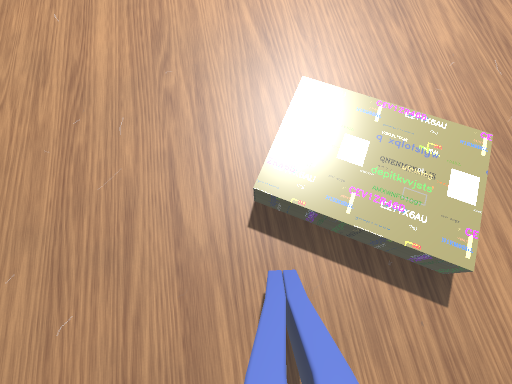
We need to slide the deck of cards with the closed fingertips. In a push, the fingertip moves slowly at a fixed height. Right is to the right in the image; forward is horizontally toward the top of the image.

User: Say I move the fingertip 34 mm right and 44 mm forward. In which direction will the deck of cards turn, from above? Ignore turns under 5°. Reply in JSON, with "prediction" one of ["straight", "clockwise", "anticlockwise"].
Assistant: {"prediction": "straight"}

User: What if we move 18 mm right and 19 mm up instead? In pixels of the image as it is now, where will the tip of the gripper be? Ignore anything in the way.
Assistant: (333, 284)

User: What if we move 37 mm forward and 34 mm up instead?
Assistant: (285, 180)

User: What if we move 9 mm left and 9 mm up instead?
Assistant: (263, 284)
